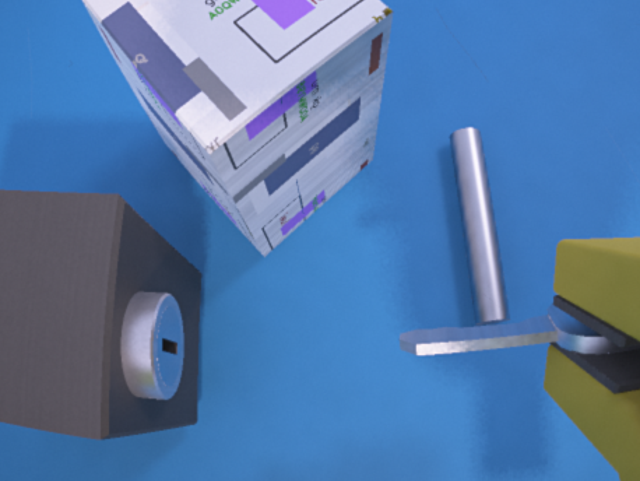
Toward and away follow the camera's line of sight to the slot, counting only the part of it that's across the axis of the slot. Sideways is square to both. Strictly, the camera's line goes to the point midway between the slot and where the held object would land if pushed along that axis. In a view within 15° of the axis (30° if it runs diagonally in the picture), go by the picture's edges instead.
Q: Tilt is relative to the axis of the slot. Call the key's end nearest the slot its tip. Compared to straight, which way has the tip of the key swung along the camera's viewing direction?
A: Away from the camera
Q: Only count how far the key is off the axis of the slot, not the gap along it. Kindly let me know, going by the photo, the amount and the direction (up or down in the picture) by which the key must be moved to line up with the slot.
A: Down, 2 mm
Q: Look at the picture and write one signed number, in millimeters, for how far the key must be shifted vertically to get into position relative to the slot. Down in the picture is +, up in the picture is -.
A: +2 mm
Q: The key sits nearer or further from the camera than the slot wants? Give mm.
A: Nearer, 5 mm.
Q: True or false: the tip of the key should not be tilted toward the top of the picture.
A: False
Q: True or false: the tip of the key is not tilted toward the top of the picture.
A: True
